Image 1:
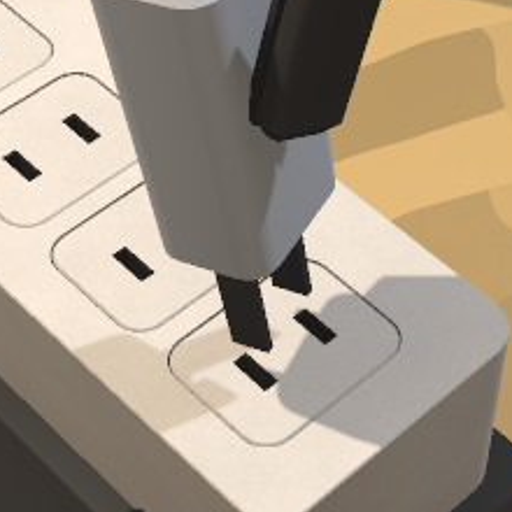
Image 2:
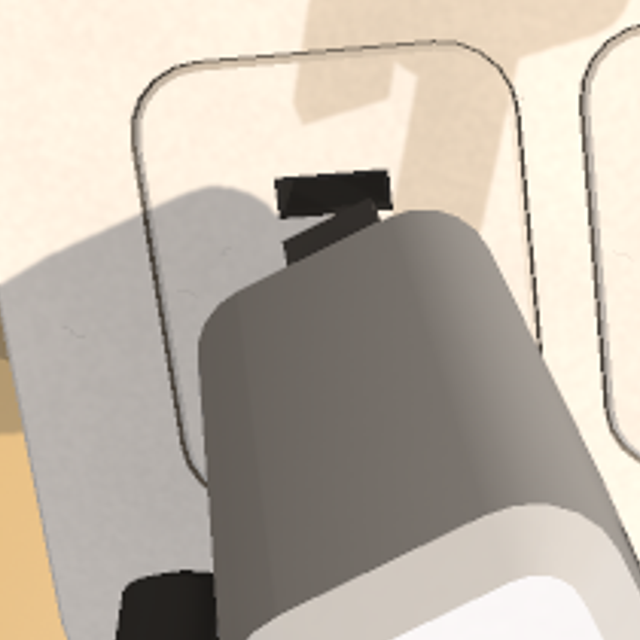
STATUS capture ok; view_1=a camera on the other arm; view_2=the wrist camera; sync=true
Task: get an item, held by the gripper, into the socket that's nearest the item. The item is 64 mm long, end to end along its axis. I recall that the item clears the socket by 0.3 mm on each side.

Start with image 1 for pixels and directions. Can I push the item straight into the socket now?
No. Tilt the item's back end 5° to the right and 7° toward the viewer, pivoting on its tip. Roll it 19° clockwise, as seen from its back end. Move the item 1 mm to the right and 2 mm toward the viewer. Then guide it straight in.

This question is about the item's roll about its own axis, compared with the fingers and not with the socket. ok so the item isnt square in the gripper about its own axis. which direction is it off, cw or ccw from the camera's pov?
ccw
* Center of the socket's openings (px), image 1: (285, 348)
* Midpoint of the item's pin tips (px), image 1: (273, 317)
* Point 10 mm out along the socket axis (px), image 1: (282, 309)
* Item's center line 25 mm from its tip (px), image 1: (246, 190)
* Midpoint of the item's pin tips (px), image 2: (374, 310)
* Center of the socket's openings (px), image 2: (345, 283)
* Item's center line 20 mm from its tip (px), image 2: (405, 424)
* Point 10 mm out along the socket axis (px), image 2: (335, 336)
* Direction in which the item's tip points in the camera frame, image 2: [-0.17, -0.42, 0.89]
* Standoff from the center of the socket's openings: 6 mm
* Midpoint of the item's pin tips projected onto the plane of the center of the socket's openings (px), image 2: (379, 280)
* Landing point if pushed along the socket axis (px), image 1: (275, 340)

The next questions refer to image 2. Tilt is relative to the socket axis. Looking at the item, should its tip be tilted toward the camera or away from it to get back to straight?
toward
